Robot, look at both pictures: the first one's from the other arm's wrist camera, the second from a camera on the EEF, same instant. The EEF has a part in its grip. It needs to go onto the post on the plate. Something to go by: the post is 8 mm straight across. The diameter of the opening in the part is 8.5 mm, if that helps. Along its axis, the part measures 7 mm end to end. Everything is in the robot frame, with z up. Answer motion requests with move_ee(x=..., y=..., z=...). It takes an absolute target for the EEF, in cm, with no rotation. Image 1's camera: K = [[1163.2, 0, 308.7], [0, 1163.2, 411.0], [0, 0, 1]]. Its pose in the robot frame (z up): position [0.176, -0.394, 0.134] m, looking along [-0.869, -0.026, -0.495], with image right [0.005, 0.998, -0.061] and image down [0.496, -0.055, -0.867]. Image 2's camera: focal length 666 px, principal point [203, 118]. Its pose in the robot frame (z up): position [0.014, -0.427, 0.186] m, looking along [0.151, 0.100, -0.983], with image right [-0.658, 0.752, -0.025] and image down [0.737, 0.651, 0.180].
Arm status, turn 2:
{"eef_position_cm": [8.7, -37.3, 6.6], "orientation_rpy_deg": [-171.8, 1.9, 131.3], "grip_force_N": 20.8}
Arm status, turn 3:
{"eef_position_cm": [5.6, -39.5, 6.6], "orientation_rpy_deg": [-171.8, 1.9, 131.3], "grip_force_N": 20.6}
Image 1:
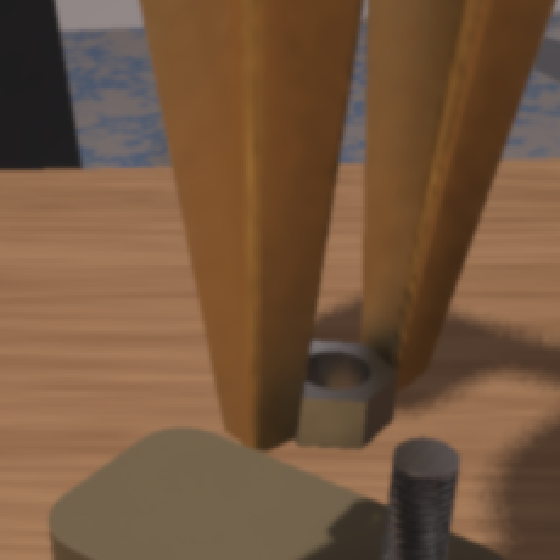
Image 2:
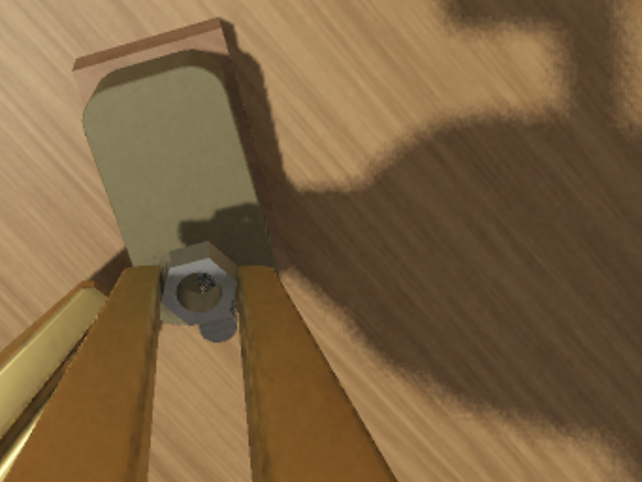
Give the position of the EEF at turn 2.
[8.7, -37.3, 6.6]
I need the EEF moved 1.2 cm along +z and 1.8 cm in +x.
move_ee(x=7.4, y=-39.5, z=7.8)
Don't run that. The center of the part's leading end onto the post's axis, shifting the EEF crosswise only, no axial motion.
move_ee(x=6.3, y=-38.4, z=6.4)
